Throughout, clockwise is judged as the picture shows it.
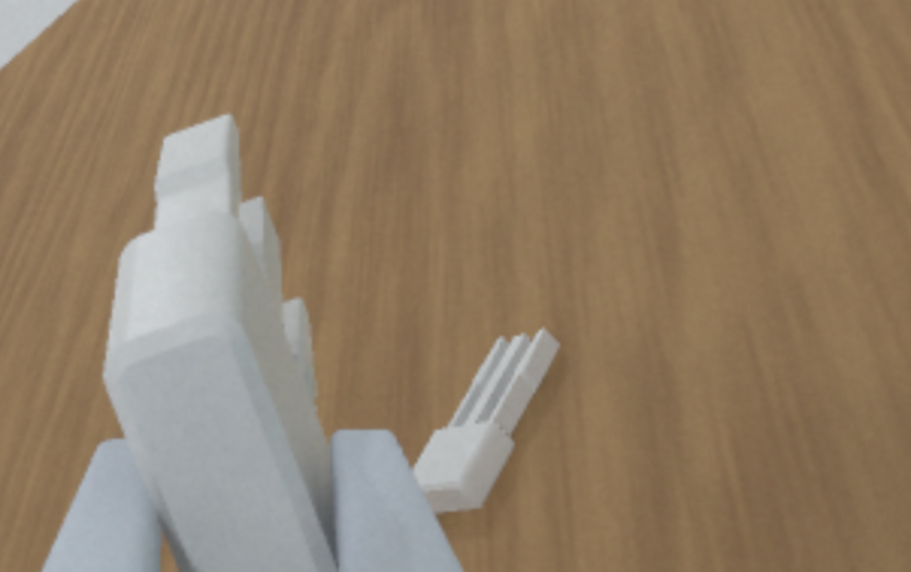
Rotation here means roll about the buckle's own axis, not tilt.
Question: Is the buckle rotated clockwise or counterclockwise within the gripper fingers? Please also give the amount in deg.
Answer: counterclockwise, 19 deg
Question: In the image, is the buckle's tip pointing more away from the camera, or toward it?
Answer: away
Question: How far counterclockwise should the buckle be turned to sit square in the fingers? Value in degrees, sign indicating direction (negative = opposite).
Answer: -19
